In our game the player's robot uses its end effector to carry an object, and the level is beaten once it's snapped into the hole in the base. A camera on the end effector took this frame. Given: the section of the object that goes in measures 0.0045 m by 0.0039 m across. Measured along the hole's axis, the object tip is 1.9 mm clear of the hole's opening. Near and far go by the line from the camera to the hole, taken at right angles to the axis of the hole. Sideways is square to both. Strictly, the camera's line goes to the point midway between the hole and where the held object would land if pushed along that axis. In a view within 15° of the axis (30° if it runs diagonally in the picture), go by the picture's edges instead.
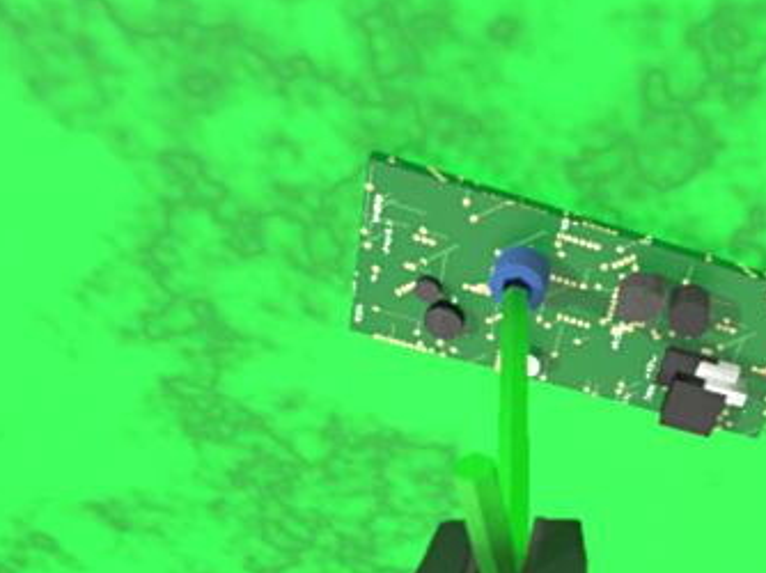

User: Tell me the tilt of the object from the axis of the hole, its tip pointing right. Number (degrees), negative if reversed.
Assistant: -8
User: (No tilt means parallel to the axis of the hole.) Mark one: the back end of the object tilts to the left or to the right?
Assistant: right
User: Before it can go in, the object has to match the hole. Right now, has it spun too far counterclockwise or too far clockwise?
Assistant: counterclockwise
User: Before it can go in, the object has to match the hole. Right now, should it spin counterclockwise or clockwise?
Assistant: clockwise
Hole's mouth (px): (517, 290)
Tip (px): (515, 296)
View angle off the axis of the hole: 33 deg
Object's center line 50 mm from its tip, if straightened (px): (451, 509)
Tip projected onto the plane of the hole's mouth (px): (517, 290)
